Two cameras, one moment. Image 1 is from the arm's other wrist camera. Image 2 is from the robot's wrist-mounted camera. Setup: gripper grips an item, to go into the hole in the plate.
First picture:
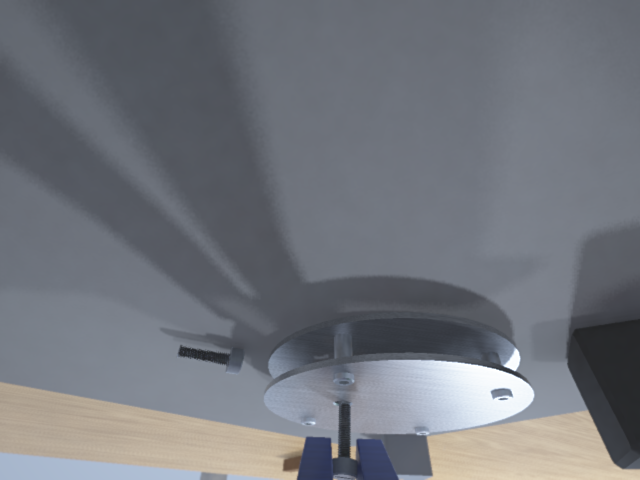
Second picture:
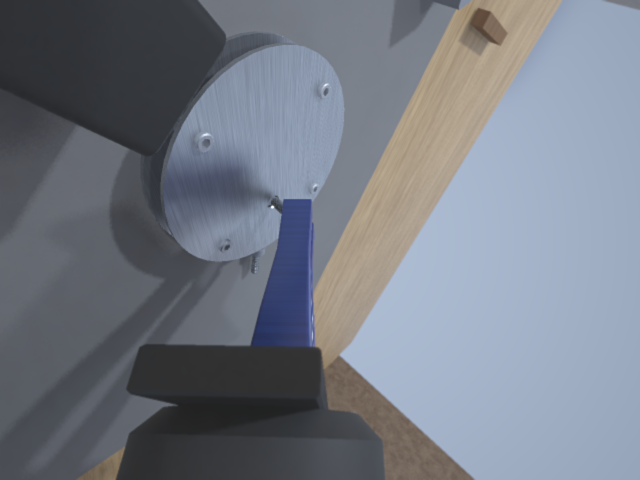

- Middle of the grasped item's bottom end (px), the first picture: (344, 405)
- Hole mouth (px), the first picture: (342, 403)
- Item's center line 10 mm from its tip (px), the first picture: (344, 440)
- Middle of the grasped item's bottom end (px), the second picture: (274, 200)
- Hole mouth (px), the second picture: (273, 202)
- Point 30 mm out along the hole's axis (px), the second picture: (327, 243)
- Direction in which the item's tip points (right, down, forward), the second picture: [-0.66, -0.65, 0.38]
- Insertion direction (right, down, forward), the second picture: [-0.74, -0.56, 0.38]
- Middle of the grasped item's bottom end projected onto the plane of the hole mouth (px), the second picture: (273, 200)
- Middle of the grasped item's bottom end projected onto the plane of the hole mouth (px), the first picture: (344, 404)
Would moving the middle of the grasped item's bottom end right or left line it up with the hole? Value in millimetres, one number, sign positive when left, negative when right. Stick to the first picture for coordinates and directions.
0.7
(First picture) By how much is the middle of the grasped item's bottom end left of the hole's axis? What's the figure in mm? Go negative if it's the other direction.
-0.7
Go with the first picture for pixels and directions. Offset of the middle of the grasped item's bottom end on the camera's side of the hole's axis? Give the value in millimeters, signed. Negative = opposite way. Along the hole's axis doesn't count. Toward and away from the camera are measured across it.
-0.5
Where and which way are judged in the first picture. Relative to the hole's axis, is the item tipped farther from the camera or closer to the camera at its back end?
Closer
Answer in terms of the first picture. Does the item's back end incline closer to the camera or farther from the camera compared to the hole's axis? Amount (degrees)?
7° closer
